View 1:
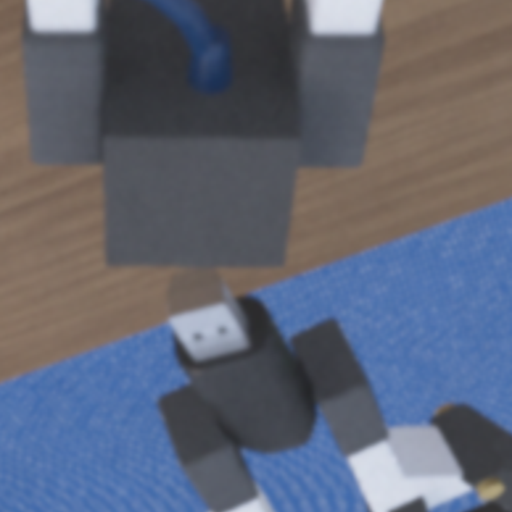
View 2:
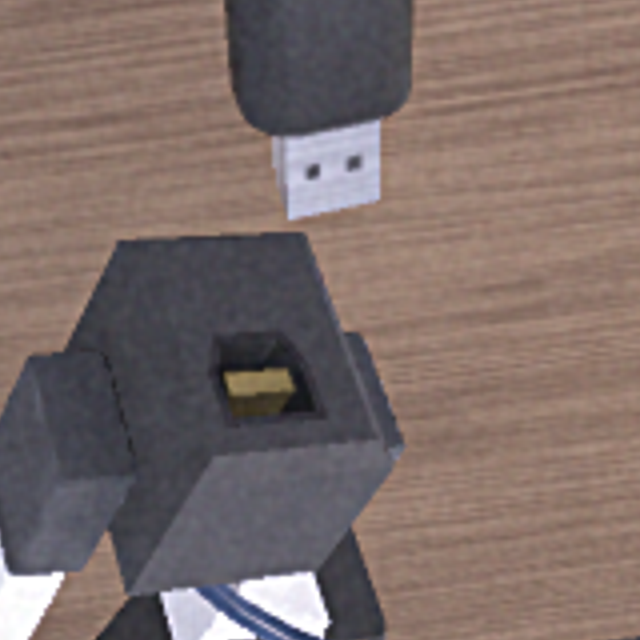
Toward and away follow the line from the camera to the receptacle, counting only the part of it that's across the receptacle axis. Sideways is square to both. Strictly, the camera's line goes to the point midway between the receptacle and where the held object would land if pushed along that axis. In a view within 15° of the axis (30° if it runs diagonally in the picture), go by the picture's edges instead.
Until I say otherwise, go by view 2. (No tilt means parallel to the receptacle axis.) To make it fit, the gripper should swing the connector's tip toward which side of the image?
Left
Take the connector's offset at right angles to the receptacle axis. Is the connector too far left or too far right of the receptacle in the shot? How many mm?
Left, 4.4 mm
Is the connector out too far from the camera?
Yes
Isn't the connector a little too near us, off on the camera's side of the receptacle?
No
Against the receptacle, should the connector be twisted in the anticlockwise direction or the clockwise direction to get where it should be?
anticlockwise
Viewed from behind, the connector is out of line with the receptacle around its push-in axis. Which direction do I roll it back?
Counterclockwise
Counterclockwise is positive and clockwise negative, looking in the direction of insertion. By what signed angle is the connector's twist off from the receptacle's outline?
-4°
